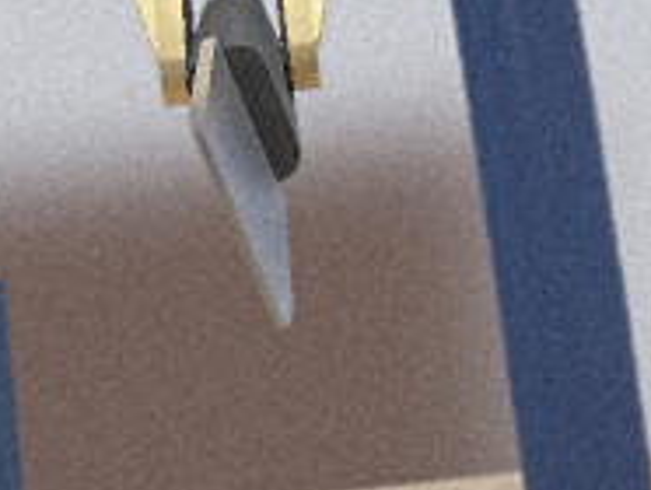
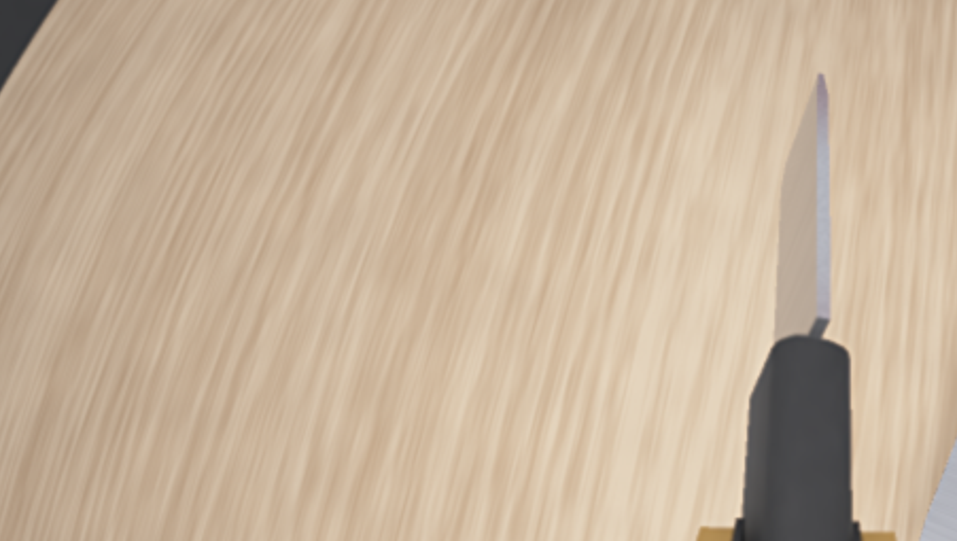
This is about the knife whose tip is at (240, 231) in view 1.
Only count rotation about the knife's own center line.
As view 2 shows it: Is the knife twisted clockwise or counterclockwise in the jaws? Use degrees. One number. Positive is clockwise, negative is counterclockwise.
+16
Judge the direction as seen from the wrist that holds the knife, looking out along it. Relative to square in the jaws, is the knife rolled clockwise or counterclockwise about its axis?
Clockwise
